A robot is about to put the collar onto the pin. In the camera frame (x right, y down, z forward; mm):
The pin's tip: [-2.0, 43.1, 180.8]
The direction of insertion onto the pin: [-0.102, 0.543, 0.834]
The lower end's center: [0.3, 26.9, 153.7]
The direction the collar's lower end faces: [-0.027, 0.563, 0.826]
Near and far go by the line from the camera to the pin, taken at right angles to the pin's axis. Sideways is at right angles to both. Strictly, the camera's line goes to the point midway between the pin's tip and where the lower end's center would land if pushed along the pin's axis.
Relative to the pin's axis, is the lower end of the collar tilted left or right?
Right
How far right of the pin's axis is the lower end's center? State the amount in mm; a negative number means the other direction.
-0.6
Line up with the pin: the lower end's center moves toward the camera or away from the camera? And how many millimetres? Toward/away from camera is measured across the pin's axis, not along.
1.4 mm away
